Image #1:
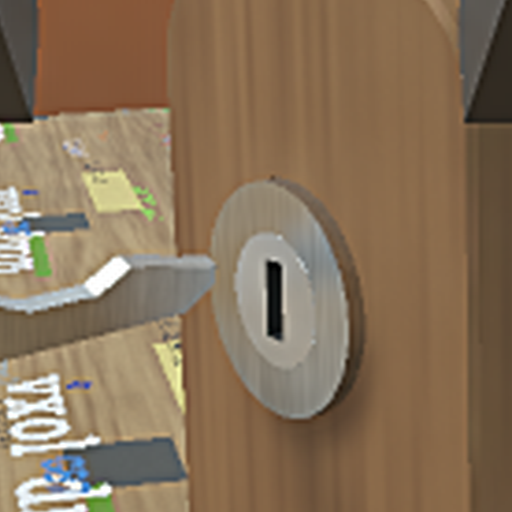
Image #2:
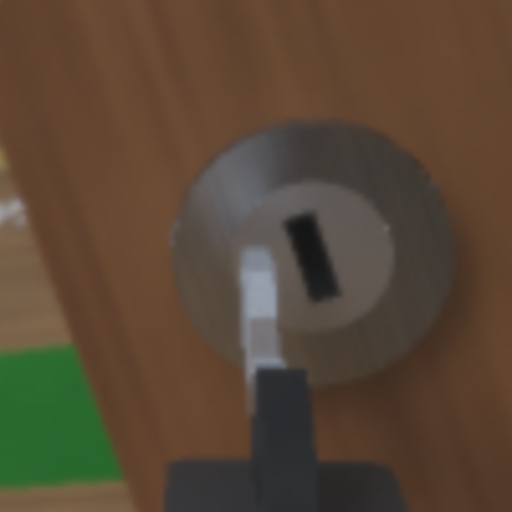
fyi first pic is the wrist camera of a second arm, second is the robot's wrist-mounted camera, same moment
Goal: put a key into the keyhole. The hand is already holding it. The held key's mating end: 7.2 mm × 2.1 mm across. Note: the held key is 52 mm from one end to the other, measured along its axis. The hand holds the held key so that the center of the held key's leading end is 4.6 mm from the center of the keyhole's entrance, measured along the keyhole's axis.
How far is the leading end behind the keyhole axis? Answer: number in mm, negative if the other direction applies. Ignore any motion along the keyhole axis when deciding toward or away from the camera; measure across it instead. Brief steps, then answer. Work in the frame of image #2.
Image #2: leading end at [255, 260], keyhole at [312, 257]
Image #1: leading end at [209, 270], keyhole at [274, 300]
Let g be the gap along the axis, d the offset away from image #2's camera, and s the offset to the right in image #2
s ≈ -4.6 mm
In image #2 it looks -0.7 mm out along the axis: 0.37 g + 0.93 d + 0.03 s = -0.7
In image #1 it looks 5.5 mm out along the axis: 0.84 g + 0.25 d - 0.49 s = 5.5
Solving: g = 4.6 mm, d = -2.4 mm
Answer: -2.4
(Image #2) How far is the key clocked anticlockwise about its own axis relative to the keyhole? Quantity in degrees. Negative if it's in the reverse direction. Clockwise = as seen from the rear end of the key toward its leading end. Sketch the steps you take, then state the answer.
Across its leading end, its midline runs from [242, 259] to [267, 260]
Matched to the keyhole, that would run from [242, 263] to [267, 256]
So it's rolled about 19° clockwise
Answer: -19
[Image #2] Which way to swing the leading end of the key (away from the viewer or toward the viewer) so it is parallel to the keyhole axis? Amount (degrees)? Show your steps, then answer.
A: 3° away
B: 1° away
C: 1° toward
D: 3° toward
If it were straight, the key would be seen about 21° from end-on
It's seen about 24° from end-on
Its rear end leans 24 - 21 = 3° away from the viewer, so its leading end points toward the viewer
Answer: A
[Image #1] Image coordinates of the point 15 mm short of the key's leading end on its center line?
[72, 304]
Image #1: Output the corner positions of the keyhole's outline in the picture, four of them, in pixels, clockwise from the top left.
[265, 258], [281, 263], [284, 342], [268, 336]
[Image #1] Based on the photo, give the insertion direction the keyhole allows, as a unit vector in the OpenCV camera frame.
[0.82, -0.17, 0.54]
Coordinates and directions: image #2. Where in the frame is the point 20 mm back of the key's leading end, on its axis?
[265, 373]
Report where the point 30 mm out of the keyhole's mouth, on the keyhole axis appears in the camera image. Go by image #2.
[345, 413]
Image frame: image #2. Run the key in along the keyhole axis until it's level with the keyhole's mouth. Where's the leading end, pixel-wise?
[252, 239]
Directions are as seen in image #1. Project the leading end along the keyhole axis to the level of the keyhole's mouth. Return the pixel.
[248, 261]
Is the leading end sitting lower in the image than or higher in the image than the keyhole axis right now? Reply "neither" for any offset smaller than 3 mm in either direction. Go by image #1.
Higher
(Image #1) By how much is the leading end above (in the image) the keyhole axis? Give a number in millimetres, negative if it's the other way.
+4.2
